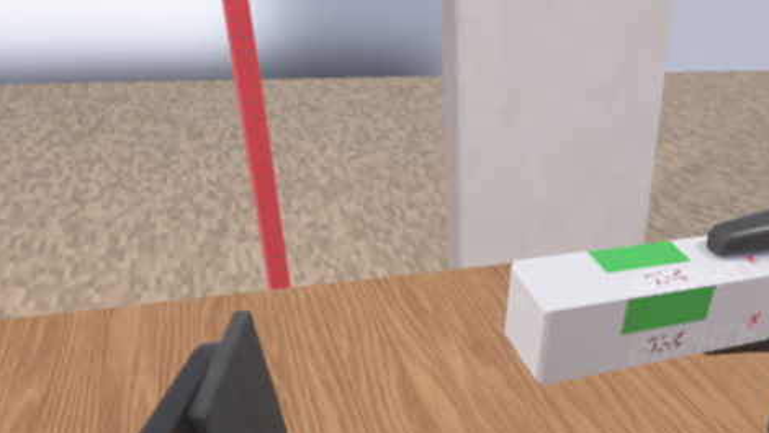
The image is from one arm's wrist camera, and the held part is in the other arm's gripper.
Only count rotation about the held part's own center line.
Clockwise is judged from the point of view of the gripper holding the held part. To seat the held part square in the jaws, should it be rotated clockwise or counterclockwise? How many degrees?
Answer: 7.6° clockwise
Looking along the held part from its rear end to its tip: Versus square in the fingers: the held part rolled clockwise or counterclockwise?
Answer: counterclockwise
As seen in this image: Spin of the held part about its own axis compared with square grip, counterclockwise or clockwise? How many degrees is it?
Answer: 7.6° clockwise
